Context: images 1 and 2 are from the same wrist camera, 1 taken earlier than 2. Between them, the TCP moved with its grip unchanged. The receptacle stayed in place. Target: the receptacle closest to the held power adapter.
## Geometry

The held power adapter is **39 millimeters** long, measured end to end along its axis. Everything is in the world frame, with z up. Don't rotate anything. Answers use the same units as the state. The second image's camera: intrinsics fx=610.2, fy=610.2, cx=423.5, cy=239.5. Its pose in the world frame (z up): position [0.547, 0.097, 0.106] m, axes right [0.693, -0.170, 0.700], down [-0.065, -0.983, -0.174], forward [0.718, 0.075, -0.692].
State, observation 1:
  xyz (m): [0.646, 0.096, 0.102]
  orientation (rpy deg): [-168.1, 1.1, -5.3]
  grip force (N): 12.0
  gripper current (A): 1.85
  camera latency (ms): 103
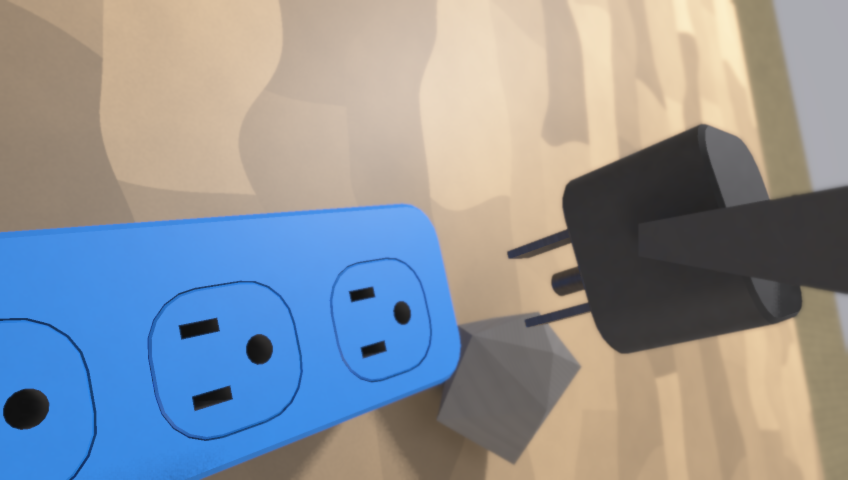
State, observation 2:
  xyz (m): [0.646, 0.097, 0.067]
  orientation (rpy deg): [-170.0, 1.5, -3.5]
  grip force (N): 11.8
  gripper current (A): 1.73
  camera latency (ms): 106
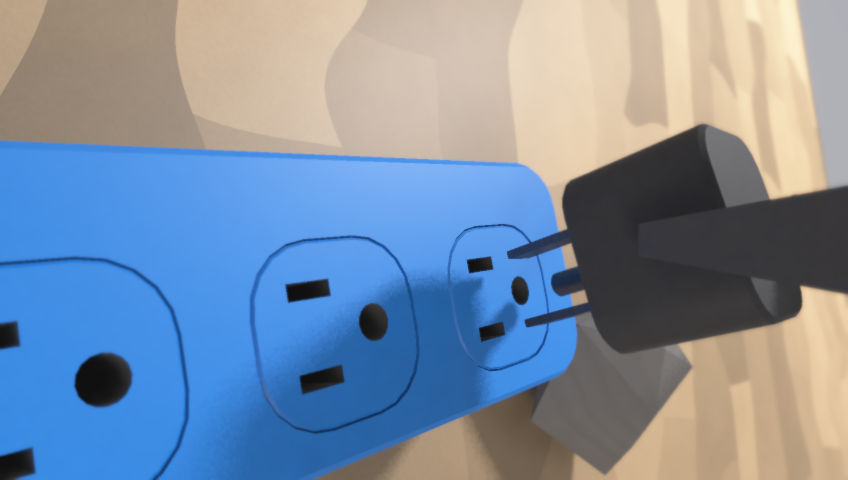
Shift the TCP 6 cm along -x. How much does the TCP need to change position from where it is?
[-0.060, 0.000, 0.000]
